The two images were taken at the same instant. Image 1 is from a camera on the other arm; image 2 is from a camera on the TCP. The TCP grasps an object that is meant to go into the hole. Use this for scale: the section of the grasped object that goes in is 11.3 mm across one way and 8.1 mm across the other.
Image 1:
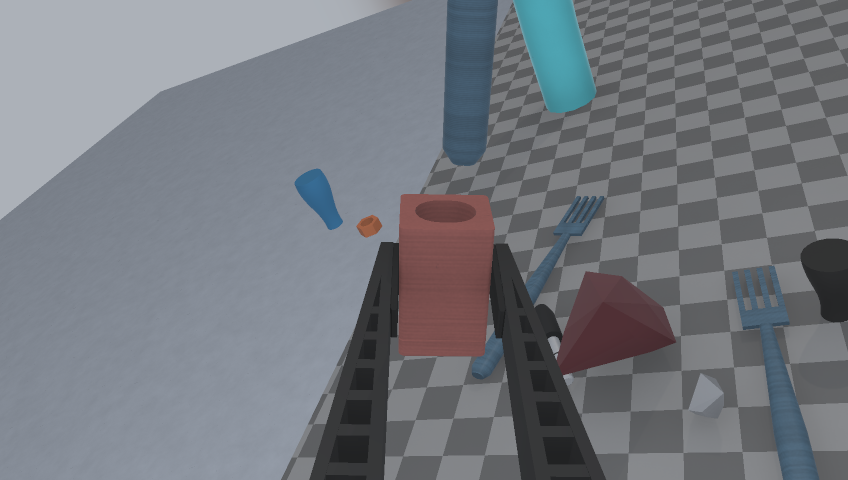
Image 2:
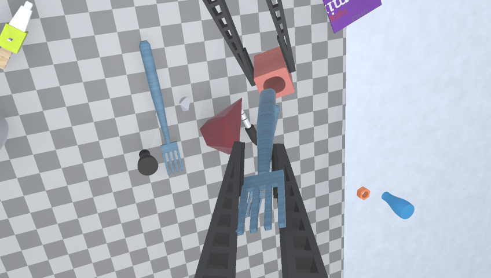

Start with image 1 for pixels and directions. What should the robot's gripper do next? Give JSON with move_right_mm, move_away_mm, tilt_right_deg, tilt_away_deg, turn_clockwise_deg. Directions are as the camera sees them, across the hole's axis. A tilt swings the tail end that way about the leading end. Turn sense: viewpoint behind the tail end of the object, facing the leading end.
{"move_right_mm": -4.2, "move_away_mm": 4.8, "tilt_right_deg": 0, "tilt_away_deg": 10, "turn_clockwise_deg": -6}

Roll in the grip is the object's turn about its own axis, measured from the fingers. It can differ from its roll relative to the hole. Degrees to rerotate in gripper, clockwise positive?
+18.9°

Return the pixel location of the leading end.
(463, 160)

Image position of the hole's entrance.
(445, 211)

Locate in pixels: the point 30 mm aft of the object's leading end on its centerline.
(469, 49)

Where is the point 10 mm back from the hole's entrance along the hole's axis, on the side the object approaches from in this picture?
(447, 177)

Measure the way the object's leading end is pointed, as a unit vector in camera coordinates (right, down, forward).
[-0.01, 0.79, 0.62]

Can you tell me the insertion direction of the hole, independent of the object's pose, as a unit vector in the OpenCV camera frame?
[-0.02, 0.88, 0.47]

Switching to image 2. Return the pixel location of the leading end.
(267, 92)

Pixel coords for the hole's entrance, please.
(274, 85)

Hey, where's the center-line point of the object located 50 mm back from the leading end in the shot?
(266, 119)

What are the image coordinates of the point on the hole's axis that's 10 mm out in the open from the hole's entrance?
(274, 91)

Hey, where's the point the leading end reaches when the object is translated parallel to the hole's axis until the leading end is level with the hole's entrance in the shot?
(267, 81)

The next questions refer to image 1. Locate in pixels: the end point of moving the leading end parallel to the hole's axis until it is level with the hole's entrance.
(460, 219)

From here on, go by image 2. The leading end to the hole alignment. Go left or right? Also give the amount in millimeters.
Right, 5.1 mm

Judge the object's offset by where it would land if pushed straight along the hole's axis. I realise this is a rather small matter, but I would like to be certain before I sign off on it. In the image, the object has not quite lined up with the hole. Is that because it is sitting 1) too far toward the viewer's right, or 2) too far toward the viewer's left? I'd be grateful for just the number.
2
